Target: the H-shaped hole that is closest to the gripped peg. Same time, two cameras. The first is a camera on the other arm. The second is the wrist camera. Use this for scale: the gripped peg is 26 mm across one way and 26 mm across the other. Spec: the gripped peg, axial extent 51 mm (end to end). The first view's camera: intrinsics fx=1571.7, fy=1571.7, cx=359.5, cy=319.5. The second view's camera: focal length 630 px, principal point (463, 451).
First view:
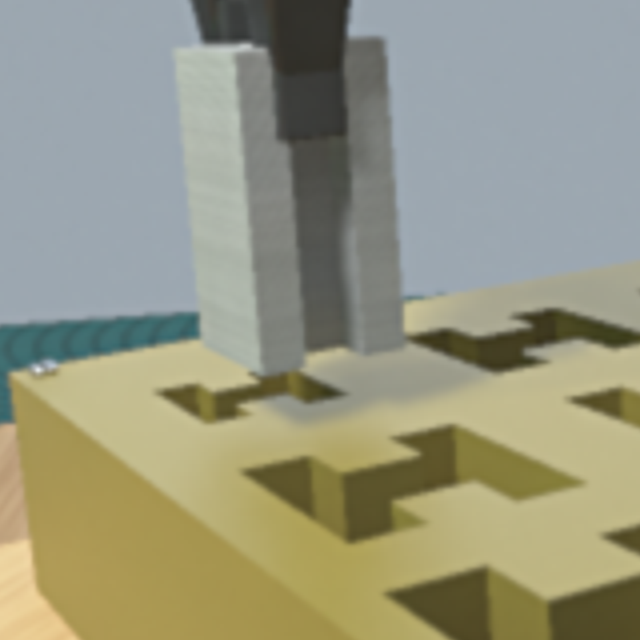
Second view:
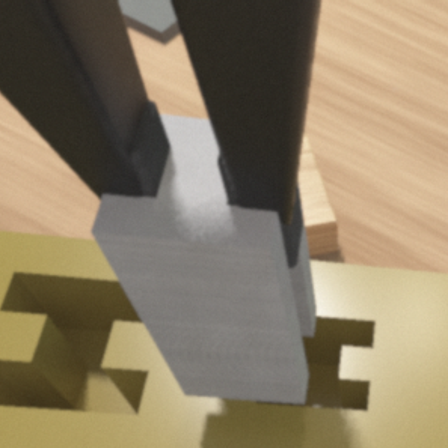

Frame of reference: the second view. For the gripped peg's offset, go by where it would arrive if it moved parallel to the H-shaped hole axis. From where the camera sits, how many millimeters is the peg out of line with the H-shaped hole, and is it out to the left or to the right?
14.2 mm, to the left
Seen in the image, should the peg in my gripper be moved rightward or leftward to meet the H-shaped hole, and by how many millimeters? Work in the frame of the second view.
Rightward, 14.2 mm
